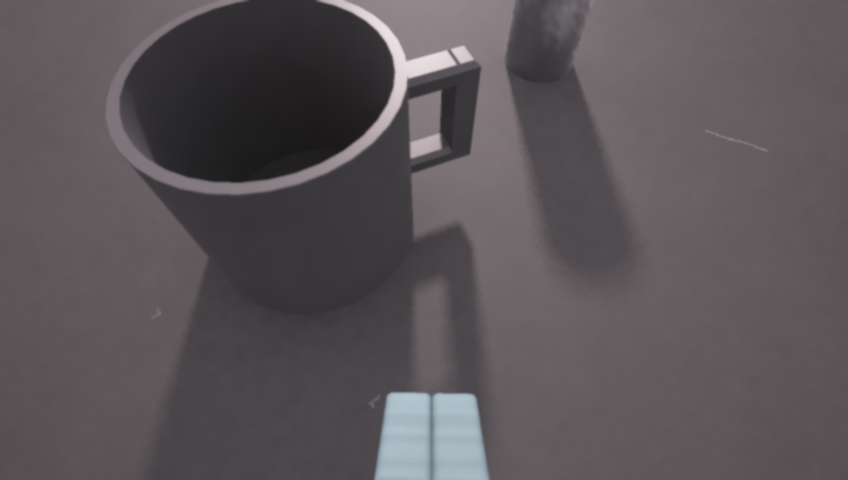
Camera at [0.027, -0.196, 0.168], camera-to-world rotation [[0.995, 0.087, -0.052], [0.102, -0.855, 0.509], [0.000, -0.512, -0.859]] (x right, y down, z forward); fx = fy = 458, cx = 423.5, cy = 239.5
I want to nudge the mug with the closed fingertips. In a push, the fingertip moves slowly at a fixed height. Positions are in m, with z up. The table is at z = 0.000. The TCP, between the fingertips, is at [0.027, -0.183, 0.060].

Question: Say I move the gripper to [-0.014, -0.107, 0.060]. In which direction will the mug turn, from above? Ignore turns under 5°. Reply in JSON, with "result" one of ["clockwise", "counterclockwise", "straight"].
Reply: {"result": "straight"}
